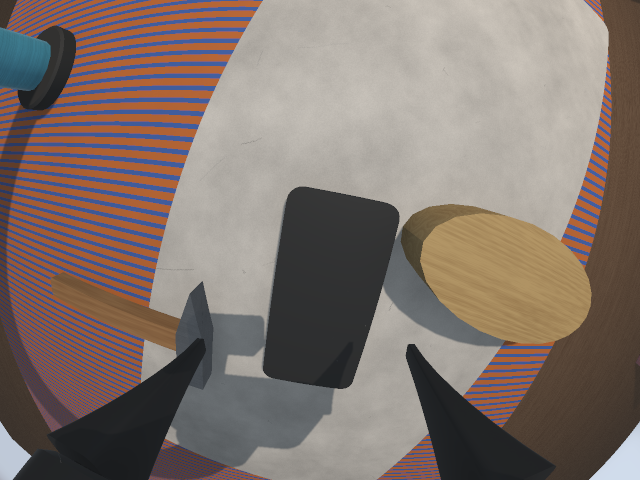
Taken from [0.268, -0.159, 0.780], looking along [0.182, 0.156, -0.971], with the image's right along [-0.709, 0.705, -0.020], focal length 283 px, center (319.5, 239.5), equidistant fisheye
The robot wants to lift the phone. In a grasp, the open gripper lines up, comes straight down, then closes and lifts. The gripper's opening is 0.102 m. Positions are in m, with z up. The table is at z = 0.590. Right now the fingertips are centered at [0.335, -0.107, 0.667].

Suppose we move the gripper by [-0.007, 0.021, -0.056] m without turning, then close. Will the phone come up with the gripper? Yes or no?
No

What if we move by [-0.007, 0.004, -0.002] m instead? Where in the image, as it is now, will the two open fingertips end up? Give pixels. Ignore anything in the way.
[219, 340] and [420, 343]

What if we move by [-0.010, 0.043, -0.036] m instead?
[286, 346] and [441, 343]
